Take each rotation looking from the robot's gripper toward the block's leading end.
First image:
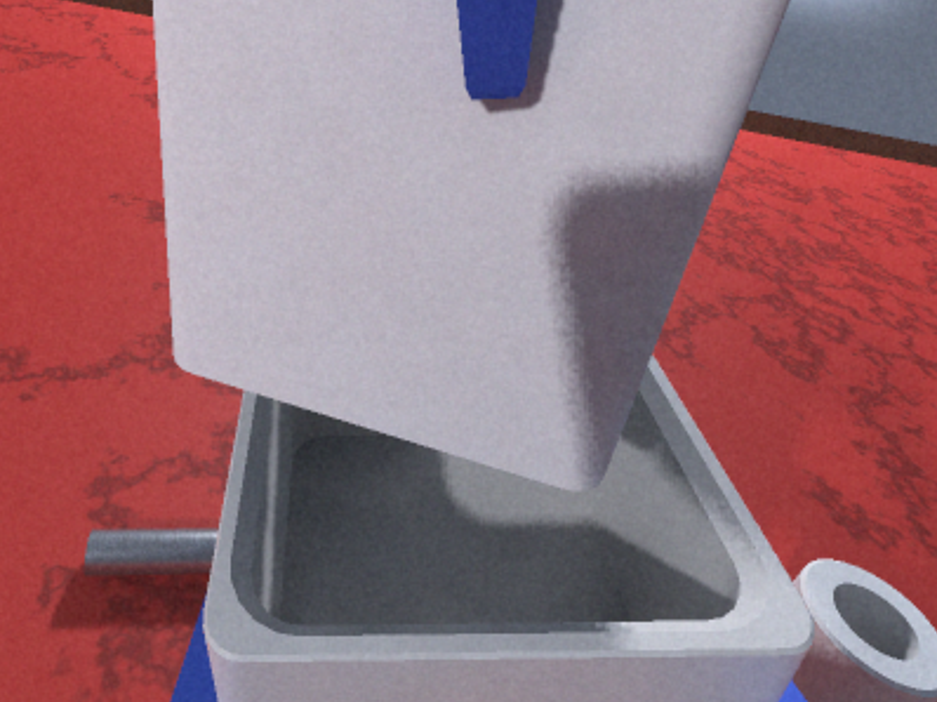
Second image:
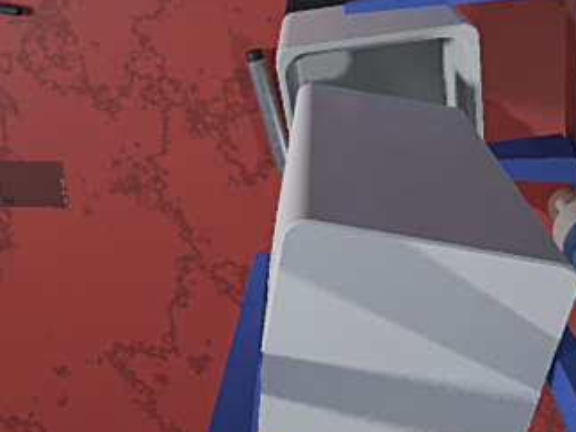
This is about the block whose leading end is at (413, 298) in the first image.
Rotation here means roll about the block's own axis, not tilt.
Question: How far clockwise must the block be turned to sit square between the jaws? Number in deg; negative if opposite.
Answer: -10.4
